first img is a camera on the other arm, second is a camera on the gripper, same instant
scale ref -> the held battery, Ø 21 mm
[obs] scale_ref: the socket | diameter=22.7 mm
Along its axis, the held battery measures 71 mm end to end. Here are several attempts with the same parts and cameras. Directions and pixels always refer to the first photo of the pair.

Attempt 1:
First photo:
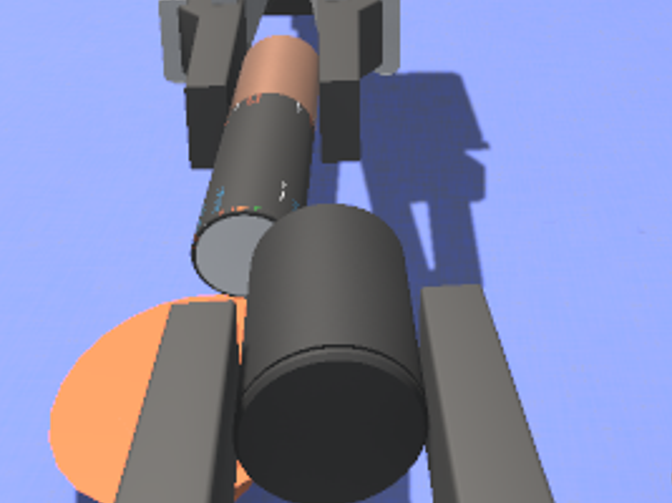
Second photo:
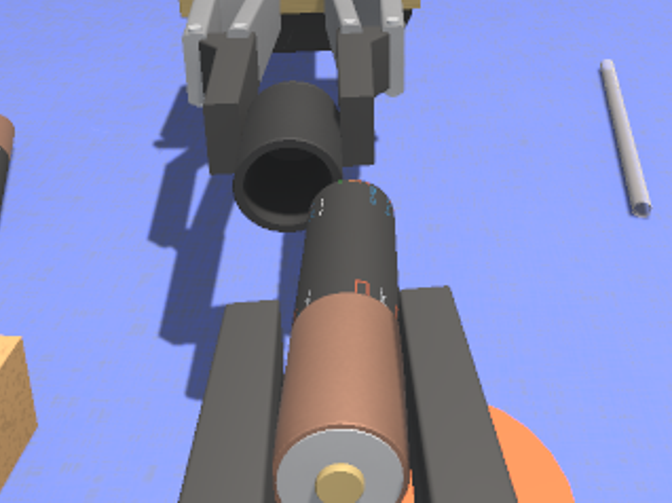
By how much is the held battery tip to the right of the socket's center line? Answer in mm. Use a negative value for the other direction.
-15
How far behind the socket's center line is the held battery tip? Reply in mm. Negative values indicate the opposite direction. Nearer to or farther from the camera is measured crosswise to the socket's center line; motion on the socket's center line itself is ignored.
+5
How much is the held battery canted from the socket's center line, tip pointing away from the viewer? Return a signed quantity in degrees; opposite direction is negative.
+3
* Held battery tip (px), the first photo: (245, 256)

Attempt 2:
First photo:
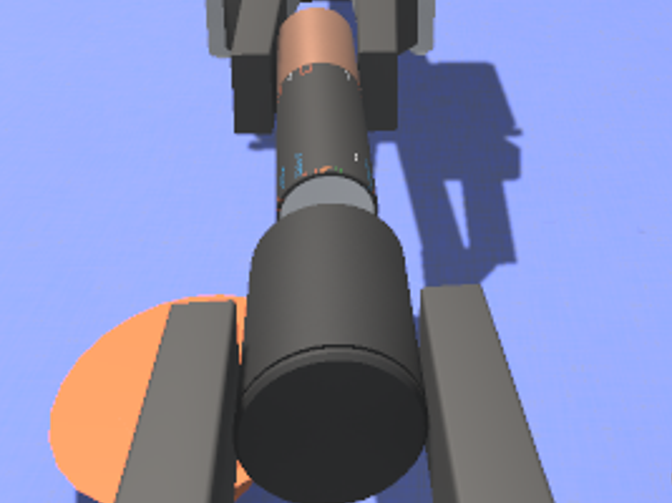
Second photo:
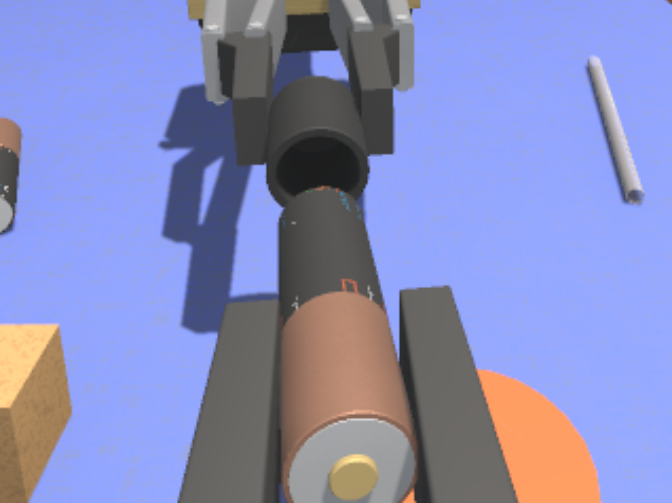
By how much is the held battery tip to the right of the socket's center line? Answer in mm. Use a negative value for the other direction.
0
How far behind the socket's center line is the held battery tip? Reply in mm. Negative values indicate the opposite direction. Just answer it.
+3
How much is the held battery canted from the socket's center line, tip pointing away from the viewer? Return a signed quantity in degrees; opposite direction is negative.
+5
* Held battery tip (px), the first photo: (327, 214)

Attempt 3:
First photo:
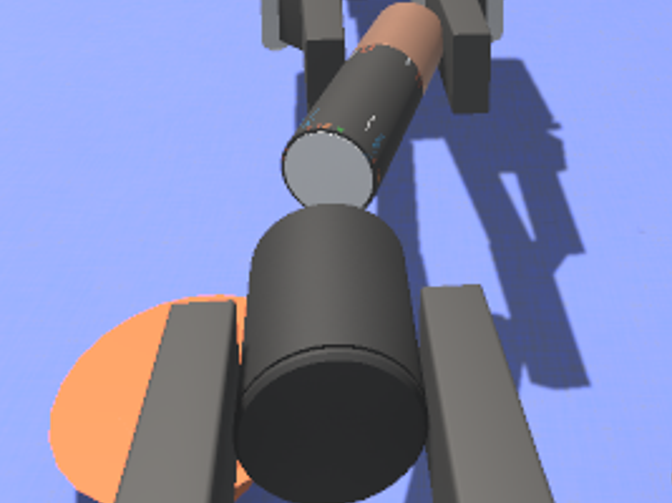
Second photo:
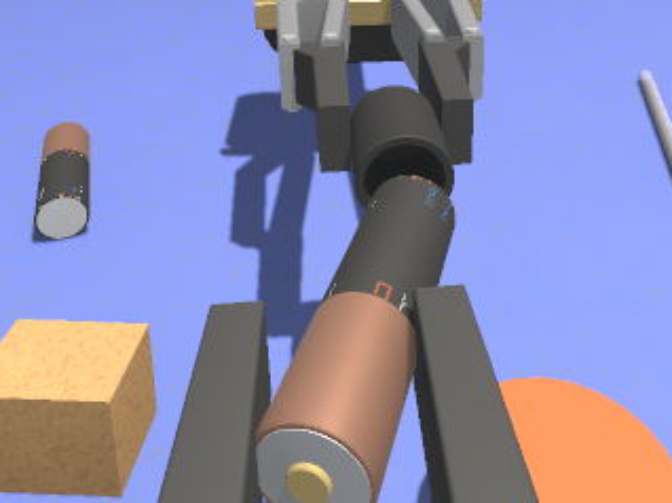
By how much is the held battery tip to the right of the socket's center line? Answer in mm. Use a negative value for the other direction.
0
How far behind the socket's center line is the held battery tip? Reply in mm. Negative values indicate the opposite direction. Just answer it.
-5
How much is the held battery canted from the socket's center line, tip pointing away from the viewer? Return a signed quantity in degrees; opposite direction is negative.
-1
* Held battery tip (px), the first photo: (328, 174)

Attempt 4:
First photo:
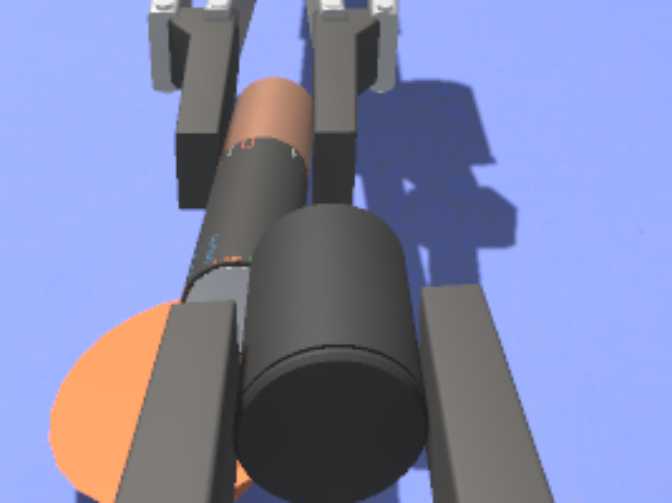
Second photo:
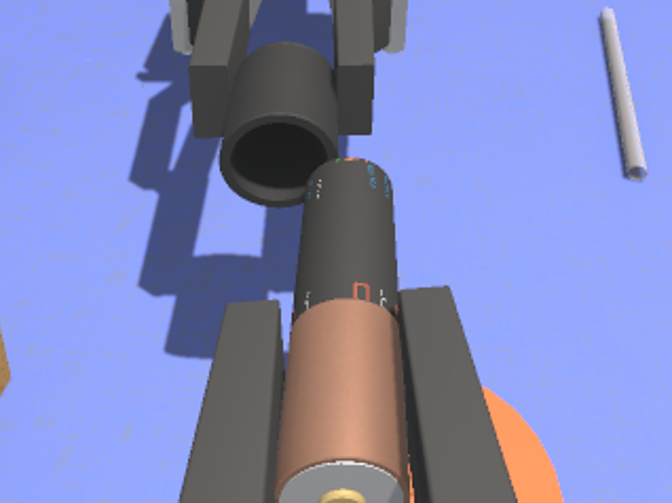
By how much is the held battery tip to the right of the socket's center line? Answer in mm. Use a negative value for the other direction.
-16
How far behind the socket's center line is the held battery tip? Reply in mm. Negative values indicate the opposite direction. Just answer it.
+10
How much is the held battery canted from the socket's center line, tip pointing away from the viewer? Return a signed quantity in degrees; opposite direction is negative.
0
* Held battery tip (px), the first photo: (237, 310)

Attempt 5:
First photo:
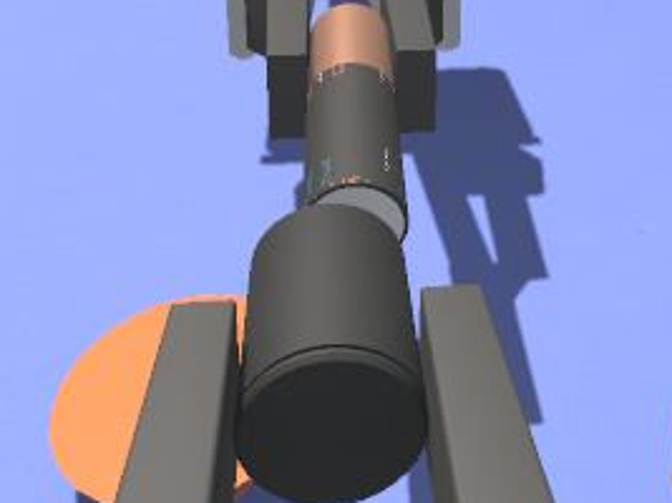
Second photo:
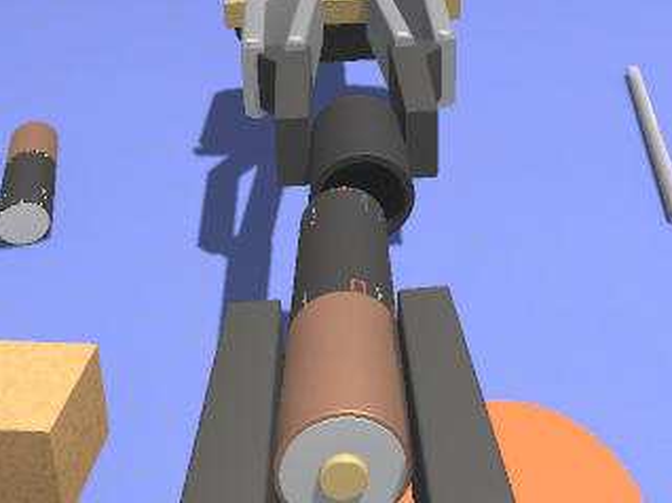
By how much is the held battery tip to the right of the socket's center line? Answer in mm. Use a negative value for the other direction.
+5
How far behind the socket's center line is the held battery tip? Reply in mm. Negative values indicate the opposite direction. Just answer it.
0
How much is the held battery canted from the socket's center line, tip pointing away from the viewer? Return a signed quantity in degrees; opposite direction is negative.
+6
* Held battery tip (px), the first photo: (355, 226)
